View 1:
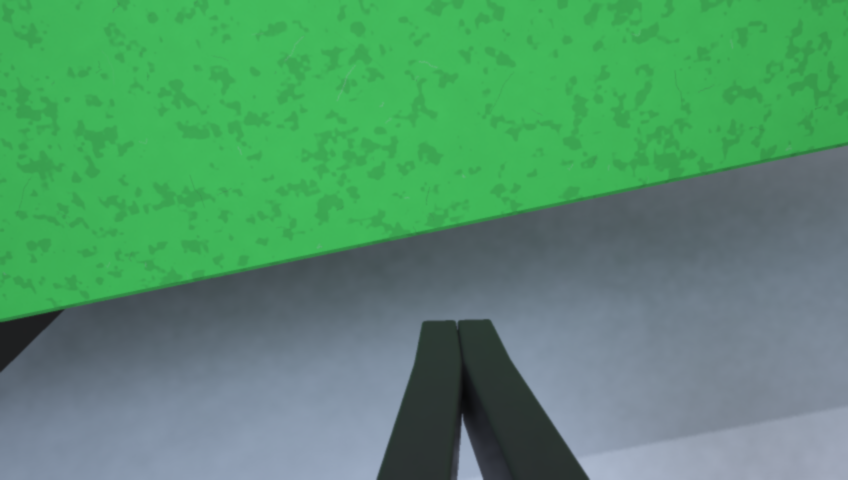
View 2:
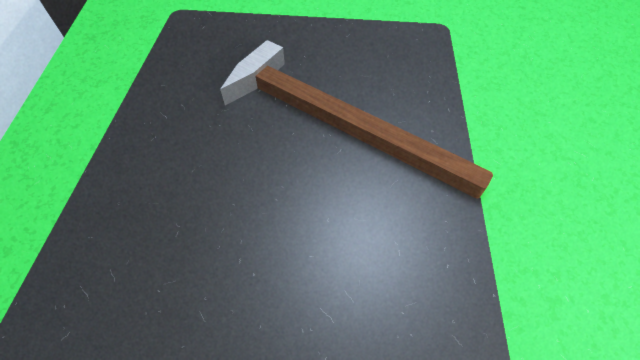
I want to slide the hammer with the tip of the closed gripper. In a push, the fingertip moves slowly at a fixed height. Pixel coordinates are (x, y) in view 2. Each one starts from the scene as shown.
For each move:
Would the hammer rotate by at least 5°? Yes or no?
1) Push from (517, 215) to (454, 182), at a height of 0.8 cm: No
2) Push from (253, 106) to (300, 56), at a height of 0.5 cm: Yes
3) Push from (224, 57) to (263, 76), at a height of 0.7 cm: No
